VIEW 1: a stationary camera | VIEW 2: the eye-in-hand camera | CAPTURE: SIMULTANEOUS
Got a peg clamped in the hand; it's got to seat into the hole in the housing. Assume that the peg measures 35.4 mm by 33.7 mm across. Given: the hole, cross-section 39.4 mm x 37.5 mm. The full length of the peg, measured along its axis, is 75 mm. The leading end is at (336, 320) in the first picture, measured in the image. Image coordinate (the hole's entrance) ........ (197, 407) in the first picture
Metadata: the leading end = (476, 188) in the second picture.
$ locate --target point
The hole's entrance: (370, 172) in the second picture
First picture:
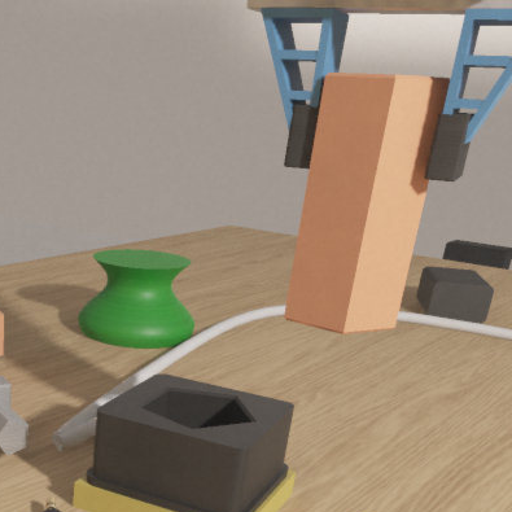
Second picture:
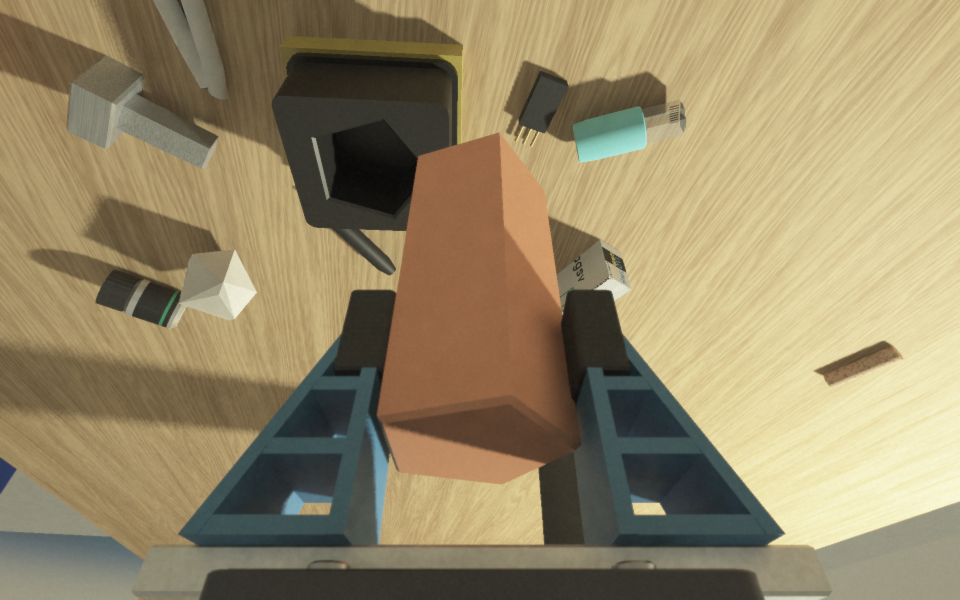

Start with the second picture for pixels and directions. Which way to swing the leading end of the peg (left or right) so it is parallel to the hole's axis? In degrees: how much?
0°
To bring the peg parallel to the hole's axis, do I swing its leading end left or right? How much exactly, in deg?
0°
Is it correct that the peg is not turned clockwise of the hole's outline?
Yes
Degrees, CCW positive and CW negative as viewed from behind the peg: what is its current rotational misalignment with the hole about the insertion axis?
3°
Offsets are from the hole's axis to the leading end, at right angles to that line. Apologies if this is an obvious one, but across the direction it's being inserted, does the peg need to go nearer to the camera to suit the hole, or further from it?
further
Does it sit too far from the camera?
No.
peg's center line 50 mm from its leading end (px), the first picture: (367, 162)
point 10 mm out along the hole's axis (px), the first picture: (201, 380)
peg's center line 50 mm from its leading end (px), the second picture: (475, 335)
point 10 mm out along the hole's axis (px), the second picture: (365, 189)
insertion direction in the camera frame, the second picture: [0.00, -0.75, 0.66]
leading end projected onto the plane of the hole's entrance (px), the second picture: (477, 125)
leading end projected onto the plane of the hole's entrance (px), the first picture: (317, 415)
